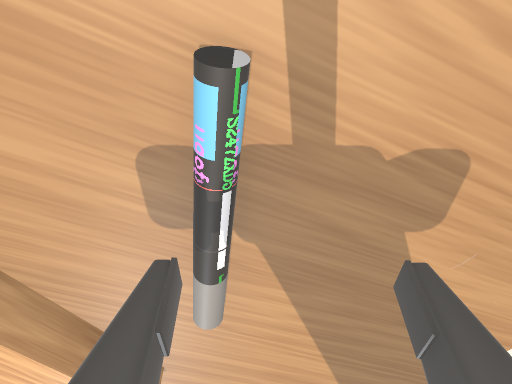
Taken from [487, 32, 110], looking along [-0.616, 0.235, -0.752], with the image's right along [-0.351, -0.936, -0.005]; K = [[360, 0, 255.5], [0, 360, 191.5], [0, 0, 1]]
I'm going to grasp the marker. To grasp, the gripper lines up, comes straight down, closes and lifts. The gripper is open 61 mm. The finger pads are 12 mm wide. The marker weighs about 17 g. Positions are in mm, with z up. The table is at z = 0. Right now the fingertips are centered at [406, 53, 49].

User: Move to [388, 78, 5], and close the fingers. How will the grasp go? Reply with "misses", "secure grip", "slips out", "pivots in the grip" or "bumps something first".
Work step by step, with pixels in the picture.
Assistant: Open fingertips: [166, 221] and [312, 223]
Their height above the table: 5 mm
Way in: clear.
The fingers overlap it by 11 mm from their tips.
Width at the pads: 15 mm
Once gripped, the pads press on it head-on.
Weight: about 17 g
Center of mass: [212, 226], 1 mm horizontally from the middle of where it's gripped
The pads can hold that.
Answer: secure grip

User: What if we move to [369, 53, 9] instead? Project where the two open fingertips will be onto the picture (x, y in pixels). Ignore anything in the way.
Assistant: [237, 243] and [380, 245]

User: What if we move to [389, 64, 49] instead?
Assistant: [173, 308] and [367, 310]

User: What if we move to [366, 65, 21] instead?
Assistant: [212, 277] and [359, 278]
